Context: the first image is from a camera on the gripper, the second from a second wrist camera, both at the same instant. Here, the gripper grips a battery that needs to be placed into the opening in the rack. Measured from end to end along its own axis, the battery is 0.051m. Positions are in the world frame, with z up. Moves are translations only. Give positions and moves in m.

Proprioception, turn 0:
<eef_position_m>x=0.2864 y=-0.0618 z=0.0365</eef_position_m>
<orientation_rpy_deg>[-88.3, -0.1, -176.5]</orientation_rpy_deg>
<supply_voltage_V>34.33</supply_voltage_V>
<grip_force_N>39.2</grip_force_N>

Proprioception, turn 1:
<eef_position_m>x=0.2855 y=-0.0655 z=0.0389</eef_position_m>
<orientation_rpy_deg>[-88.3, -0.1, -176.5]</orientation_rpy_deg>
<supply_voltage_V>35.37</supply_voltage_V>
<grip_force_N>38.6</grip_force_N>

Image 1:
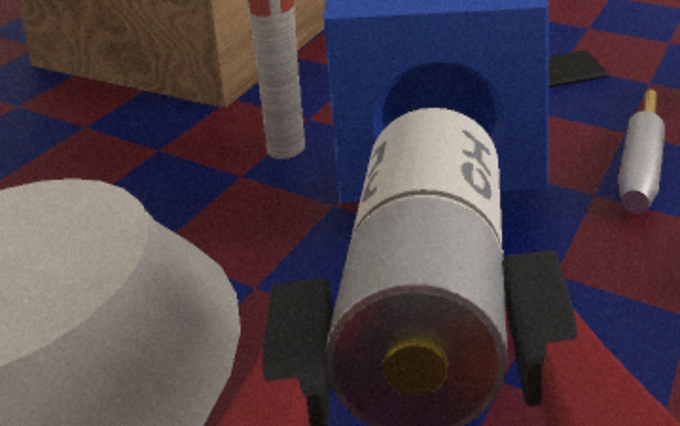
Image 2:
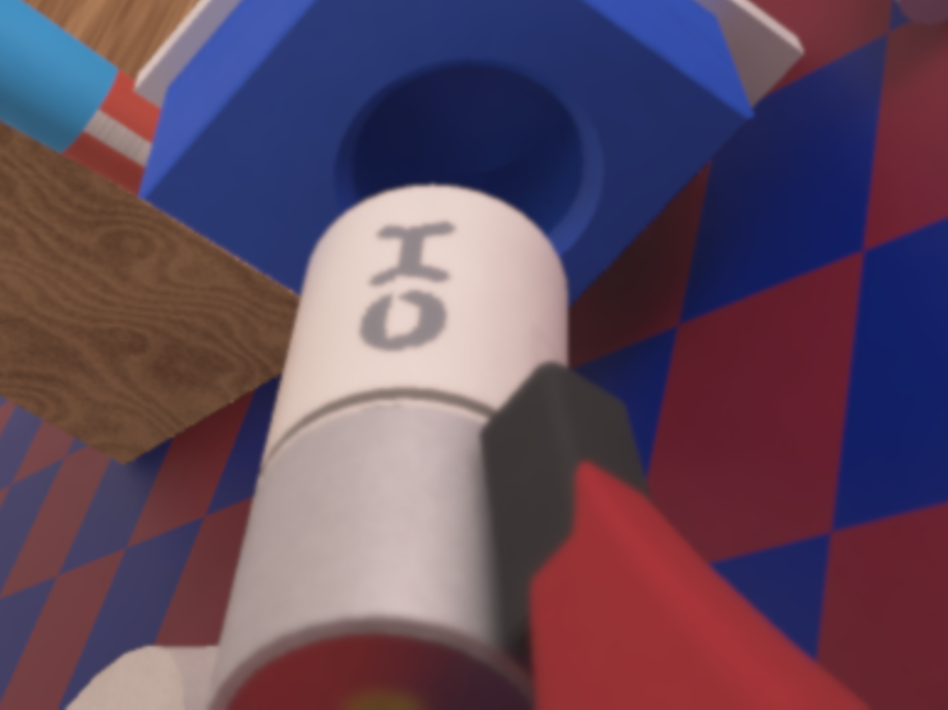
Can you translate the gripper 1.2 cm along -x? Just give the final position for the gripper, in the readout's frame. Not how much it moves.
x=0.2735 y=-0.0655 z=0.0389
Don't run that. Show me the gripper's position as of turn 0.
x=0.2864 y=-0.0618 z=0.0365
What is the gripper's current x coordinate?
0.2855 m
